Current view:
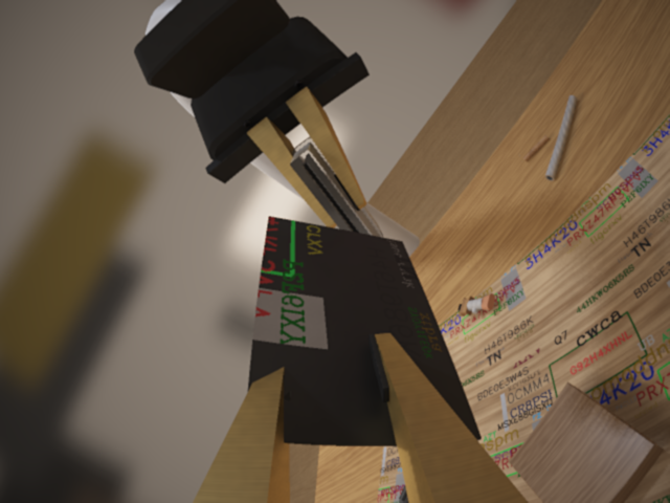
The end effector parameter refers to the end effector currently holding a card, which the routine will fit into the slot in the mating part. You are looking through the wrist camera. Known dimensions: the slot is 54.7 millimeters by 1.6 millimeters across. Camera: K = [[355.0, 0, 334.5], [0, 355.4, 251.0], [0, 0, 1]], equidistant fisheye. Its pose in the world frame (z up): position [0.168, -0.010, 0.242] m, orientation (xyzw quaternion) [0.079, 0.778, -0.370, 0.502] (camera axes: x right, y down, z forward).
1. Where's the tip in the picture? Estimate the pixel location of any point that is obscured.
(338, 229)
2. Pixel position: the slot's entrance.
(344, 217)
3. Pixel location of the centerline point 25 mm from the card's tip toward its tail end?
(345, 268)
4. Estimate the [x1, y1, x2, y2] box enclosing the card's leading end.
[271, 216, 399, 242]
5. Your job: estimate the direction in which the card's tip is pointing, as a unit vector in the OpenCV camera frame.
[-0.09, -0.56, 0.82]
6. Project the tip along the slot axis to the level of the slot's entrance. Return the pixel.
(336, 219)
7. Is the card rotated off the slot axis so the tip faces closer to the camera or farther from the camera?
Closer
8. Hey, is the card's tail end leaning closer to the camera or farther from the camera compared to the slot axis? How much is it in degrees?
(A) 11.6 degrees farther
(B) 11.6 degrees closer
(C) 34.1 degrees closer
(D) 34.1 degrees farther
A
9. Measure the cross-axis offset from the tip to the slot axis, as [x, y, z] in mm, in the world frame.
[-2.4, -1.4, -2.3]
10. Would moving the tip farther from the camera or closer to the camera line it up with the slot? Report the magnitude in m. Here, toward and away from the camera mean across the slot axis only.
0.0005 m closer
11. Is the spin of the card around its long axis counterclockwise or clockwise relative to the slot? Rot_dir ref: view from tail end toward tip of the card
Counterclockwise
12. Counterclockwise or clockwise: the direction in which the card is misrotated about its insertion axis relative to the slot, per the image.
counterclockwise
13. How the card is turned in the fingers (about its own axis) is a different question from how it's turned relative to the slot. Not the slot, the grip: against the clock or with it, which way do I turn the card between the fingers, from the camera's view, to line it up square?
against
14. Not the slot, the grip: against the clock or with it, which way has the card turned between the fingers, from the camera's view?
with
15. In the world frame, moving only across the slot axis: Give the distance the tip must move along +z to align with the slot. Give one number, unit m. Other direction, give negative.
-0.0023
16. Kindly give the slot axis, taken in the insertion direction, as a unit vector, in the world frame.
[0.49, -0.87, 0.03]
